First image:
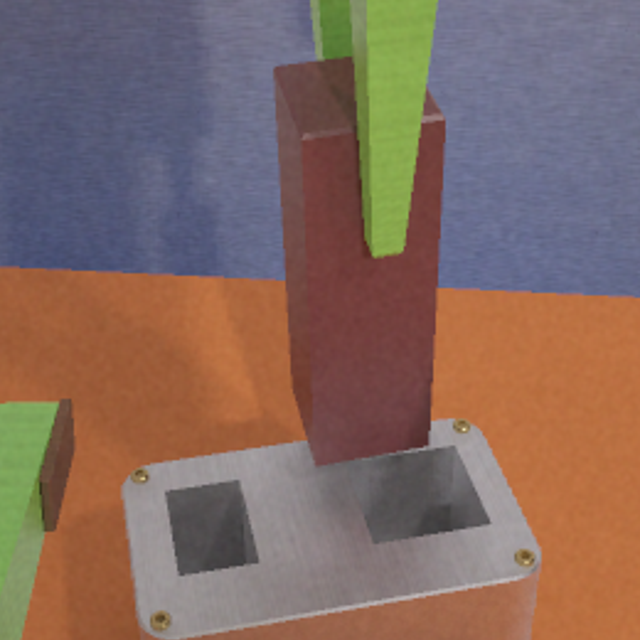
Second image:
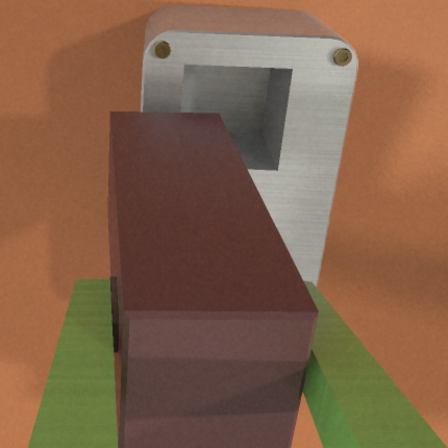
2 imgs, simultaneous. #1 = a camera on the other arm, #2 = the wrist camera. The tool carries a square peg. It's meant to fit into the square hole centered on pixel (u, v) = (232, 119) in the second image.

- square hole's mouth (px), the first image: (416, 492)
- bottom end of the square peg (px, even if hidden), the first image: (358, 418)
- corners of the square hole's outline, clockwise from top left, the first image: (345, 462), (455, 445), (491, 524), (373, 544)
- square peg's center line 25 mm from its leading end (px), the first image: (358, 350)
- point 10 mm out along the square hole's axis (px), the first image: (417, 464)
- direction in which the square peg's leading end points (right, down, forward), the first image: [0.04, 0.74, 0.67]
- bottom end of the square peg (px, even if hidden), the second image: (161, 162)
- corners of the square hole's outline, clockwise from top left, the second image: (184, 64), (292, 68), (278, 170), (176, 166)
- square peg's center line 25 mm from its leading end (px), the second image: (169, 197)
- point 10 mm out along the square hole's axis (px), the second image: (236, 129)
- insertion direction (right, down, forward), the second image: [0.05, -0.46, 0.89]
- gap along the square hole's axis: 11 mm
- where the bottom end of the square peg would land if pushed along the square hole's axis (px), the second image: (161, 150)
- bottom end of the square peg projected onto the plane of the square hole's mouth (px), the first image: (358, 447)
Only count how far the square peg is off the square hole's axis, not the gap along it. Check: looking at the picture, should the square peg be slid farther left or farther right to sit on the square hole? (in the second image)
Farther right
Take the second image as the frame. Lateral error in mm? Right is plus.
-23 mm
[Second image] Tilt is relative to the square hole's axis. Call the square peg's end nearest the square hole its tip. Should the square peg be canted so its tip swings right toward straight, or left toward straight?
Right
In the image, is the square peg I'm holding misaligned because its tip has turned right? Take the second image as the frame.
No
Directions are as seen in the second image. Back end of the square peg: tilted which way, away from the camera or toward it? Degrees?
Away from the camera, 3°
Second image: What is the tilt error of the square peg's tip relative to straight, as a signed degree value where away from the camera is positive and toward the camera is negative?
-3°
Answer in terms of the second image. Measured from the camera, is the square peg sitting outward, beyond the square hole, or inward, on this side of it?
Outward
